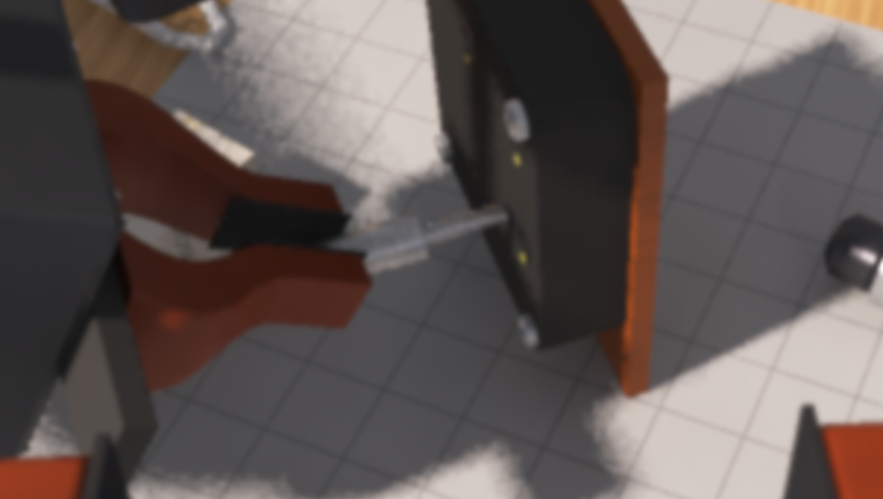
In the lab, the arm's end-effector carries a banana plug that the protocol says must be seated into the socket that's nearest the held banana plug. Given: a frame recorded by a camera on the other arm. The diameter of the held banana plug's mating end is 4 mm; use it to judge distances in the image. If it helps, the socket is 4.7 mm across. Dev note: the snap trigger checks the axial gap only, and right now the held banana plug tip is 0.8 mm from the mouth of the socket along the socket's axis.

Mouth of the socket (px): [522, 240]
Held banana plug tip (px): [507, 211]
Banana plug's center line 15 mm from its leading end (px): [434, 232]
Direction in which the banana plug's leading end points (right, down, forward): [0.93, -0.30, 0.23]
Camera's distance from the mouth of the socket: 27.8 cm
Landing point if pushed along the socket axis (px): [510, 210]

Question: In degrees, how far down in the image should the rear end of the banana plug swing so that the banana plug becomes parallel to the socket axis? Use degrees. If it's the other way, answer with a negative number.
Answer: +0.6

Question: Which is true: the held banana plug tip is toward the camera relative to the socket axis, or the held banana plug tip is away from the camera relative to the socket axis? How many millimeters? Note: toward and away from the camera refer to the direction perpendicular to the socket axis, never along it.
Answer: Hard to tell from this view: probably between 3.0 mm toward and 9.0 mm away. A closer look or another angle would help.

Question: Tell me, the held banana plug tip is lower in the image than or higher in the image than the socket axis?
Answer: Higher
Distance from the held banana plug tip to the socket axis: 6.8 mm
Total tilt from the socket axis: 2.9 degrees
